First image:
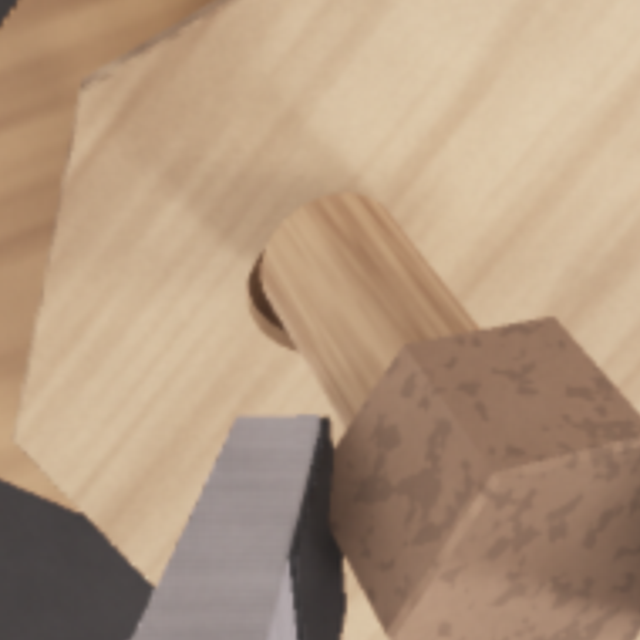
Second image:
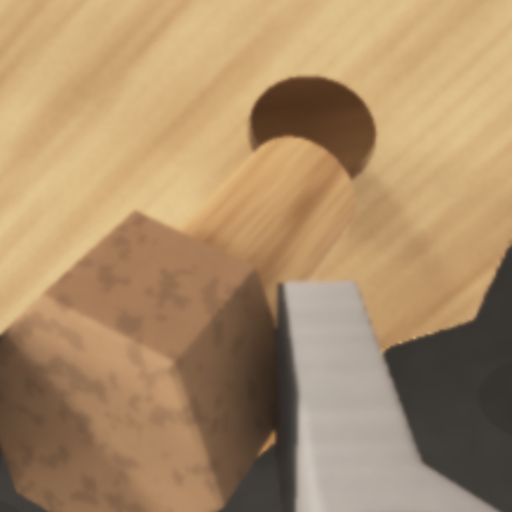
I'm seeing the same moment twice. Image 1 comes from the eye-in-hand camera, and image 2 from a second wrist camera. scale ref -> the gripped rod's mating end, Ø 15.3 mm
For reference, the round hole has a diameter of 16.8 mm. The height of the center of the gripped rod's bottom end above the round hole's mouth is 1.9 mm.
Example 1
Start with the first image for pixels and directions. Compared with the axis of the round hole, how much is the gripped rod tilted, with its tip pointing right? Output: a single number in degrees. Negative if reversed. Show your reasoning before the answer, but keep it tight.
Tip at (324, 247)
50 mm back along its center line: (544, 568)
If it were straight, that would be at (348, 607)
The difference has a component of 202.0 px right
At about 13.13 px/mm, that's 202.0 / 13.13 = 15.4 mm
Its tail end leans asin(15.4 / 50) = 18° that way, so its tip points left
Answer: -18
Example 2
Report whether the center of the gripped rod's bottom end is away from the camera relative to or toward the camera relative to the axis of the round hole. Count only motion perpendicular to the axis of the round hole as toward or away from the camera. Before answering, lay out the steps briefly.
The first image: tip at (324, 247), round hole at (324, 290)
The second image: tip at (306, 184), round hole at (311, 133)
Let g be the gap along the axis, d the offset away from the first image's camera, and s the offset to the right in the first image
s ≈ 0.3 mm
In the first image it looks -4.4 mm out along the axis: 0.55 g + 0.83 d = -4.4
In the second image it looks 6.7 mm out along the axis: 0.49 g - 0.87 d + 0.09 s = 6.7
Solving: g = 1.9 mm, d = -6.6 mm
Answer: toward
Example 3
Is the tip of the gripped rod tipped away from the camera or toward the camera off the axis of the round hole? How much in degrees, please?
toward, 2 degrees
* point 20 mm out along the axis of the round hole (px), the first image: (331, 406)
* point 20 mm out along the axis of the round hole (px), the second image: (296, 219)
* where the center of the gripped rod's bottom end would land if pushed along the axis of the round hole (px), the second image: (307, 177)
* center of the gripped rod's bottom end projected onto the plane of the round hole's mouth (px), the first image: (323, 238)
